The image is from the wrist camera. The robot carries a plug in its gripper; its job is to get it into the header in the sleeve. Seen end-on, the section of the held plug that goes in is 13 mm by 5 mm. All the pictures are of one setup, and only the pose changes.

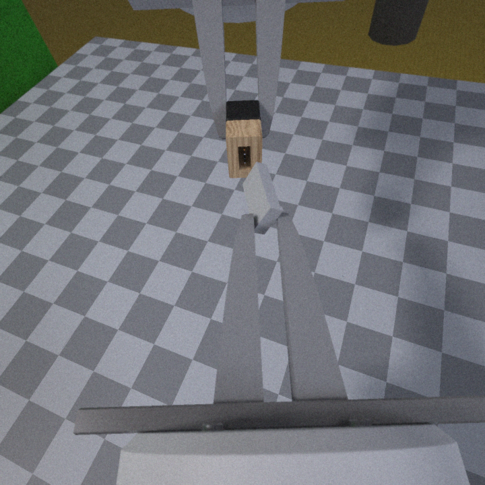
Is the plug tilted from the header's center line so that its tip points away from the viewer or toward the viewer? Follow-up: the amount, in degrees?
away, 1°

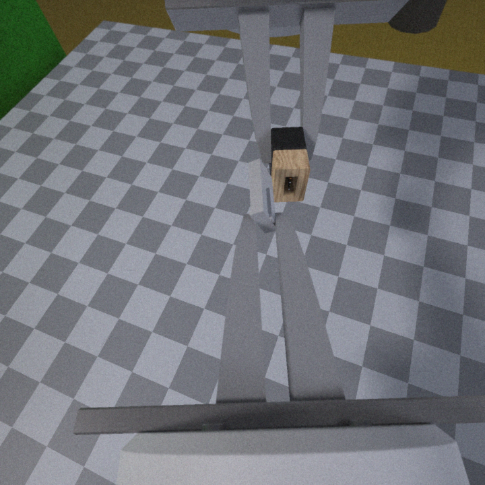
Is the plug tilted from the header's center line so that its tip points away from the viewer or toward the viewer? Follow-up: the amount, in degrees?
0°

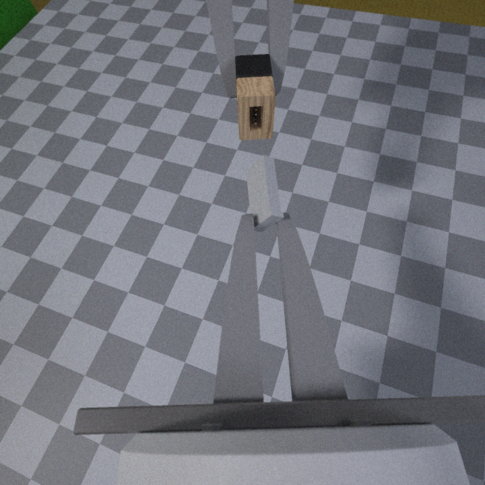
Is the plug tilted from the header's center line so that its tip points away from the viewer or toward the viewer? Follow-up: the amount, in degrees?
toward, 6°

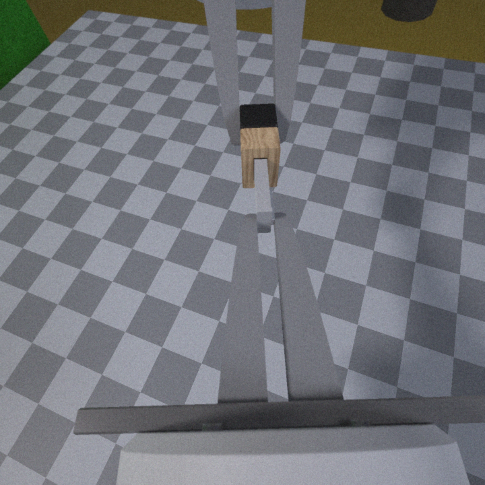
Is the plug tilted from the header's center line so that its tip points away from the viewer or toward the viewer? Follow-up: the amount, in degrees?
0°

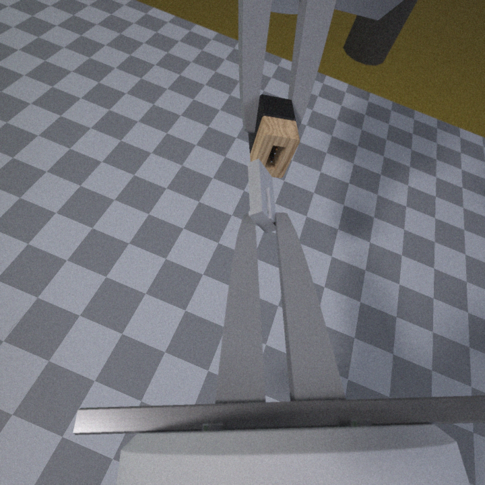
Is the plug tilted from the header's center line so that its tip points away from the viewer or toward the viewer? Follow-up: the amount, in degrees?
toward, 1°

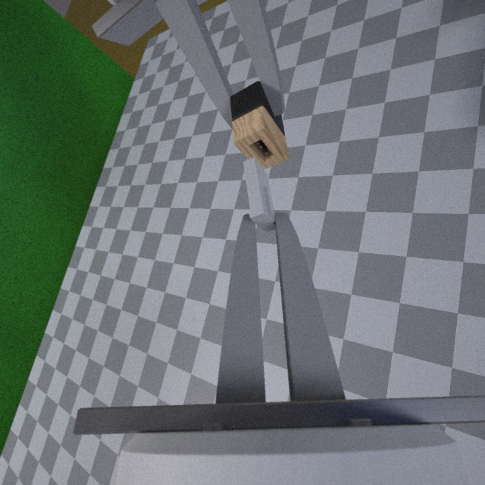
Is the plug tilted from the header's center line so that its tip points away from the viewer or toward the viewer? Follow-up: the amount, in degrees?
0°
